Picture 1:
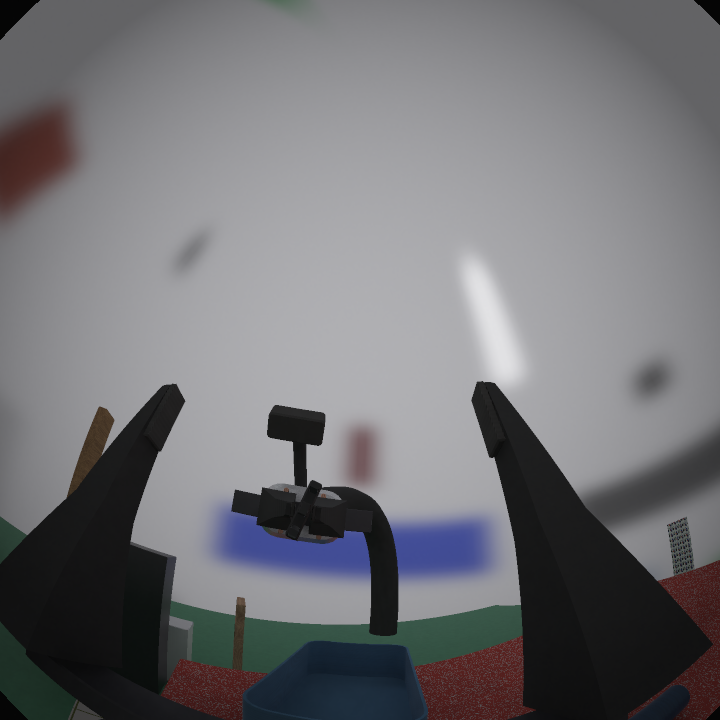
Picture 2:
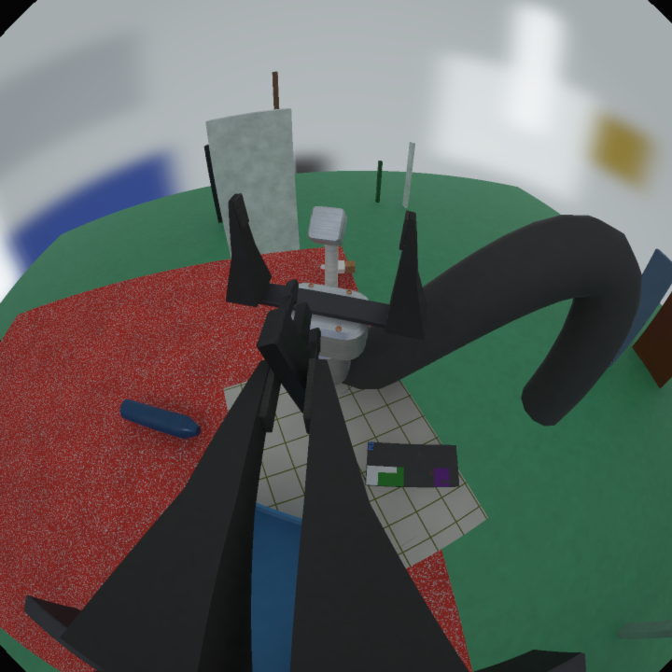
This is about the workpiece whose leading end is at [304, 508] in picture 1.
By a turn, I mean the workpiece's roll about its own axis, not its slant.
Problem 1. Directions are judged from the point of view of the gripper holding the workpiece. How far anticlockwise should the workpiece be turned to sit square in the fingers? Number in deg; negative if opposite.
-17
